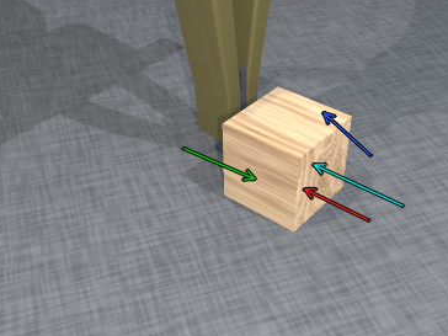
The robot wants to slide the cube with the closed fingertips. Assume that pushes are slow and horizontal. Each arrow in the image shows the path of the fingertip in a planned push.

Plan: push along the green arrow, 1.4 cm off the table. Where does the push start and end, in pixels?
From (183, 148) to (254, 178)

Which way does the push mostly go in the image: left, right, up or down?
right

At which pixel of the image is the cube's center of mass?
(285, 157)

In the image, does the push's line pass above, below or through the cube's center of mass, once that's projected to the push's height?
Below it

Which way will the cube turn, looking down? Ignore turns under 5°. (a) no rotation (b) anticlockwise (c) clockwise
b
